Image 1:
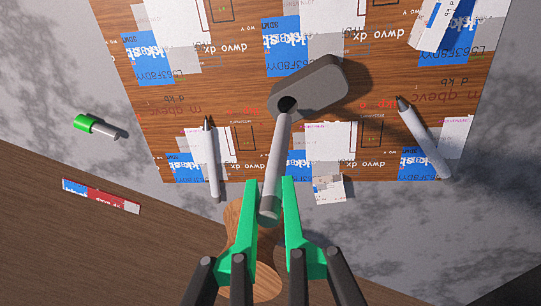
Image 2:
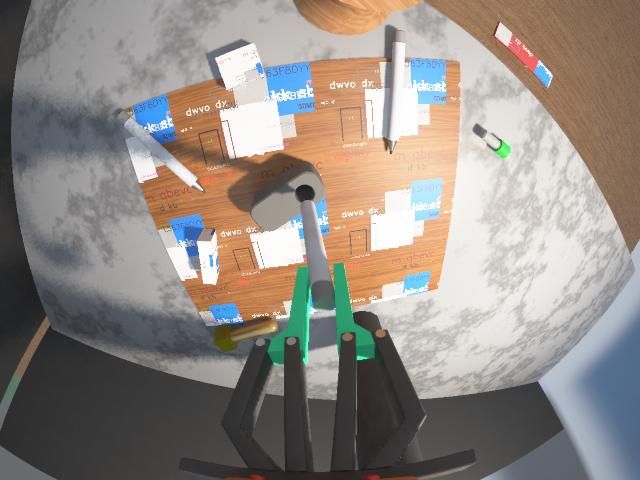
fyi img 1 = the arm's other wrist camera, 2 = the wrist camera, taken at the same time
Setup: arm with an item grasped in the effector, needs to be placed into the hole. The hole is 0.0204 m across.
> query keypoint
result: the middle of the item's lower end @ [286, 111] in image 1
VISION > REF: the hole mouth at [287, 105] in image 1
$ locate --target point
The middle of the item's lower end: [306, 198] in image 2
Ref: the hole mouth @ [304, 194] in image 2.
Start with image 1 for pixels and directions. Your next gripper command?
It's lined up and straight, so slide it straight in.

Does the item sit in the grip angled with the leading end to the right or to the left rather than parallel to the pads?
right
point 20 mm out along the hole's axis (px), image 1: [286, 114]
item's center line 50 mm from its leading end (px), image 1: [281, 136]
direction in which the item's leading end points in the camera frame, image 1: [0.12, -0.55, 0.83]
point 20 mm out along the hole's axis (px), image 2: [305, 202]
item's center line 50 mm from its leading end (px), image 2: [310, 223]
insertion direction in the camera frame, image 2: [-0.12, -0.54, 0.83]
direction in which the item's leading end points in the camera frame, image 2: [-0.12, -0.54, 0.83]
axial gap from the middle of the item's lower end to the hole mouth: 12.1 mm
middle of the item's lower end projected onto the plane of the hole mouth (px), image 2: [305, 193]
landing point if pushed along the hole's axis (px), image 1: [286, 106]

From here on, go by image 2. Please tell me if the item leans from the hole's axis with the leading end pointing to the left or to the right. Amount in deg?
0°
